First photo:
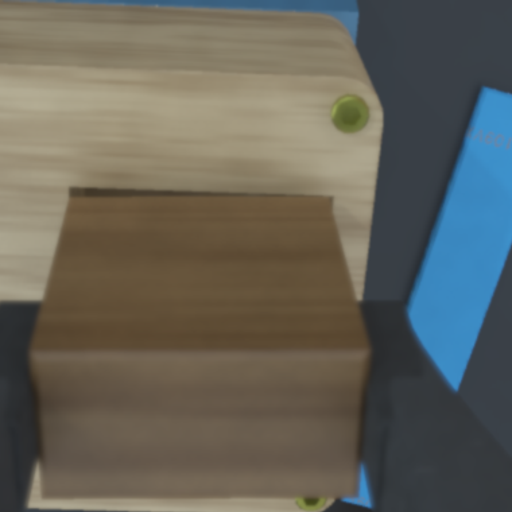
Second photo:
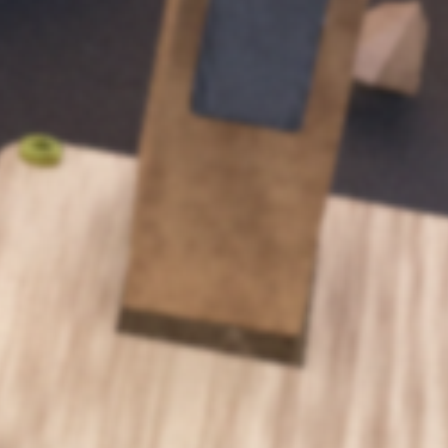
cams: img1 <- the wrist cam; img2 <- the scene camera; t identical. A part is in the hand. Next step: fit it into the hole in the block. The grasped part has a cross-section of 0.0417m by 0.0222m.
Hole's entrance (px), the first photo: (198,258)
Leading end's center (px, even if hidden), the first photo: (199,257)
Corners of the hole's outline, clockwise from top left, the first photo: (68,186), (334,196), (321,325), (70,317)
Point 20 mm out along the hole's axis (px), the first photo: (198,312)
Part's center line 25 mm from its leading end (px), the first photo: (199,327)
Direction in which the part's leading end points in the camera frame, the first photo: [-0.01, -0.49, 0.87]
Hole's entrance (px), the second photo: (221,272)
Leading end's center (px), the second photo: (214,250)
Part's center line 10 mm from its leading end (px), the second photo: (228,181)
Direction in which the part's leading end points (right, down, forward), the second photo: [-0.17, 0.89, 0.42]
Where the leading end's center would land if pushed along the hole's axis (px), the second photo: (210,270)
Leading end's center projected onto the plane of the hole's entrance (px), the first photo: (199,250)
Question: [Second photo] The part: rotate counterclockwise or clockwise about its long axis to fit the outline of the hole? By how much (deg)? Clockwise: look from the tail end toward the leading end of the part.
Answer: 2° clockwise
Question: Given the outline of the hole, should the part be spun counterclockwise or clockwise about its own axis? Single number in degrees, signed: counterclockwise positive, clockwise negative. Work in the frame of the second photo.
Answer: -2
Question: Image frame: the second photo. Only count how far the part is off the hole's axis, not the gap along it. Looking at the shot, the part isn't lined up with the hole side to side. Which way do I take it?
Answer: Right
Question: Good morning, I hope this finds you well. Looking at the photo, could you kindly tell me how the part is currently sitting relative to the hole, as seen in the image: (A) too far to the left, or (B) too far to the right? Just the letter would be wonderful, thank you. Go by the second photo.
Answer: A
